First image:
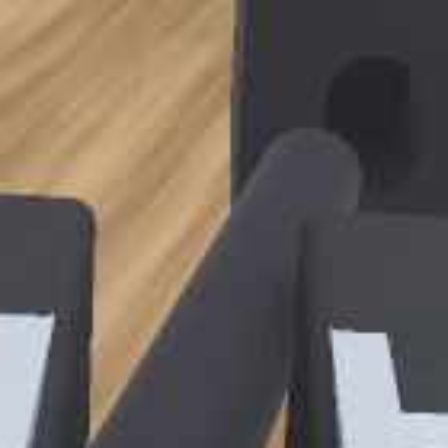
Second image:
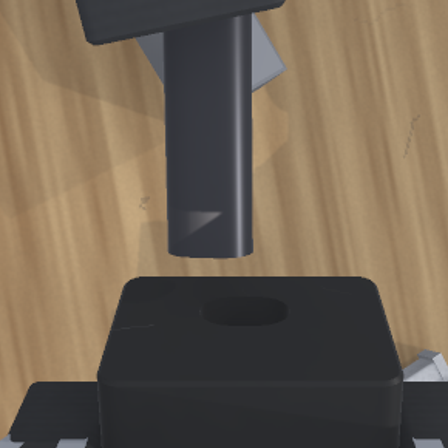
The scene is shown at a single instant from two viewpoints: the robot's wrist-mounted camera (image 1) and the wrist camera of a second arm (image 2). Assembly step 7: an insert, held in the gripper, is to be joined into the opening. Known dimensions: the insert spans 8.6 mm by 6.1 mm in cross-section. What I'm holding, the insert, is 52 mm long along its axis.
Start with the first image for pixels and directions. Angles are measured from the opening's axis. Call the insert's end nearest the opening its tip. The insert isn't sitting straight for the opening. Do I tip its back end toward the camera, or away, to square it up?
Away
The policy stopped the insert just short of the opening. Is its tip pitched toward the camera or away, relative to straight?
Its tip is pitched away from the camera.
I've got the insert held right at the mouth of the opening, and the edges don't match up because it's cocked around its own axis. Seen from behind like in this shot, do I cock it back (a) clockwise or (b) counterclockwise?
b
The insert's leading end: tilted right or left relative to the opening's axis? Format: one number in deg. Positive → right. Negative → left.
10
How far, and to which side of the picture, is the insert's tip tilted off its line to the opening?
10° to the right
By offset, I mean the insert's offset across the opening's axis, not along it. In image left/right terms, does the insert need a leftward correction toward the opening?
No
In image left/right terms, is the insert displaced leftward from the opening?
Yes
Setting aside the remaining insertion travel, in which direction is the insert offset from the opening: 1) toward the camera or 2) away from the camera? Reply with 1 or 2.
2
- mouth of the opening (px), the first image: x=374, y=124
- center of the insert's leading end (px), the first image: x=306, y=194
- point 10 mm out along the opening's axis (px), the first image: x=387, y=169
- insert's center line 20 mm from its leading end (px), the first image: x=251, y=308
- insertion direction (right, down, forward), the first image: [0.00, -0.14, 0.99]
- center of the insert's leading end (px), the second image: x=210, y=251
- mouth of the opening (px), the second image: x=244, y=310
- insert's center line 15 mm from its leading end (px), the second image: x=208, y=100
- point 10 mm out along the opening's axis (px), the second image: x=244, y=214
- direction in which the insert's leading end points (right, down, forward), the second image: [0.01, 0.98, 0.19]
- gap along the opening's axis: 4.5 mm
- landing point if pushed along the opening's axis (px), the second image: x=211, y=292
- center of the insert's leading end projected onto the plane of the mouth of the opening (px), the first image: x=304, y=173
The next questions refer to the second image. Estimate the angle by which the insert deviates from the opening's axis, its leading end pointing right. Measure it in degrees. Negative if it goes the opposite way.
0
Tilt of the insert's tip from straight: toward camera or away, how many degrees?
Toward, 10°
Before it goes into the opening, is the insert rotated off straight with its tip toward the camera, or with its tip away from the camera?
It's rotated with its tip toward the camera.
